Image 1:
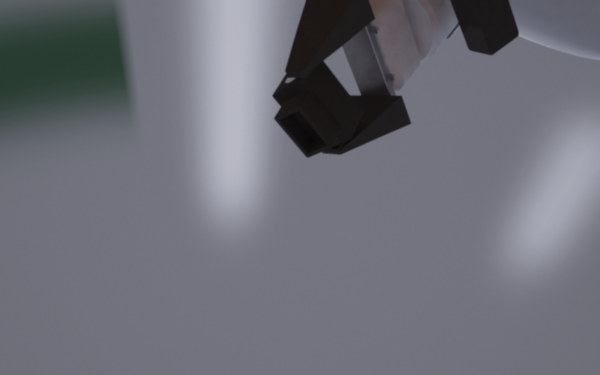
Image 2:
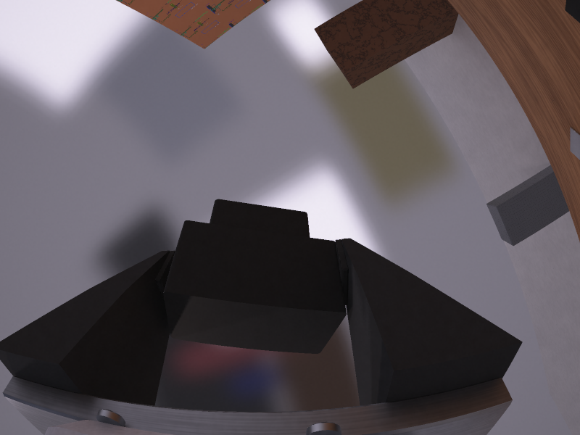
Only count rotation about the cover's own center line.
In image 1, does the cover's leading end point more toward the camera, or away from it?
Toward
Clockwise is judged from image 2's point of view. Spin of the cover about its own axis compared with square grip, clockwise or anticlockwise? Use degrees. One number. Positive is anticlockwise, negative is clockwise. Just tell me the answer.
-17
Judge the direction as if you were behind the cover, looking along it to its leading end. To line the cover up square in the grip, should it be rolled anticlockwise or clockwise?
Anticlockwise
